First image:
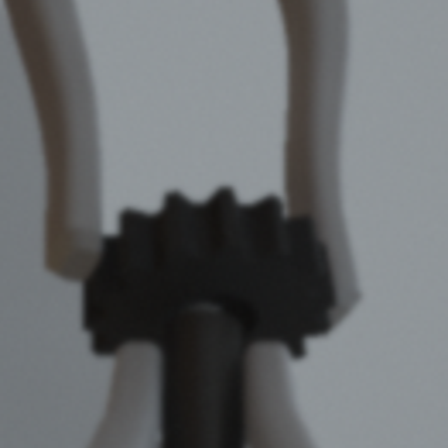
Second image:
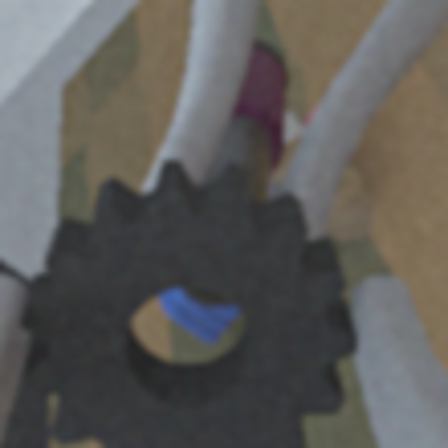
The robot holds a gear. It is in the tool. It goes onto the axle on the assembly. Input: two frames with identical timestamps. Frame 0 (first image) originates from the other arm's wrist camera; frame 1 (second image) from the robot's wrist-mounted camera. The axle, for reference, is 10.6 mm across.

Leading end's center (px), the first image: (210, 322)
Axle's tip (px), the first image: (202, 320)
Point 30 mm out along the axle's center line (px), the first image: (202, 156)
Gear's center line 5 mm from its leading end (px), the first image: (207, 292)
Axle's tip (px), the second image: (216, 272)
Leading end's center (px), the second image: (189, 308)
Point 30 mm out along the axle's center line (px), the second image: (194, 402)
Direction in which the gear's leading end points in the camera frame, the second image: [-0.04, -0.22, 0.97]
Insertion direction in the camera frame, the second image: [0.04, -0.21, 0.98]
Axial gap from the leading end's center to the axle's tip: 0.26 cm
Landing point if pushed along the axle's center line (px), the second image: (191, 299)
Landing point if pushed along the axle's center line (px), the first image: (210, 338)

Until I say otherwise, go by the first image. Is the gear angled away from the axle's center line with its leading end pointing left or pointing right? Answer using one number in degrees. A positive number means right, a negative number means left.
4.4

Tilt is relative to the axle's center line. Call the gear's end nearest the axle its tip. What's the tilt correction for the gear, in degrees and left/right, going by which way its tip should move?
4.4° left

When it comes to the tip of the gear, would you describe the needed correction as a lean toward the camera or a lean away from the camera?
Toward

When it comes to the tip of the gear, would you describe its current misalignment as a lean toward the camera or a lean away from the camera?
Away

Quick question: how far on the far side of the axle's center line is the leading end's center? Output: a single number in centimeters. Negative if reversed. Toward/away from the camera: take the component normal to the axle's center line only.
0.43

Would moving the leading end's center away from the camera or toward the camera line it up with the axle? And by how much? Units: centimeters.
Toward, 0.43 cm
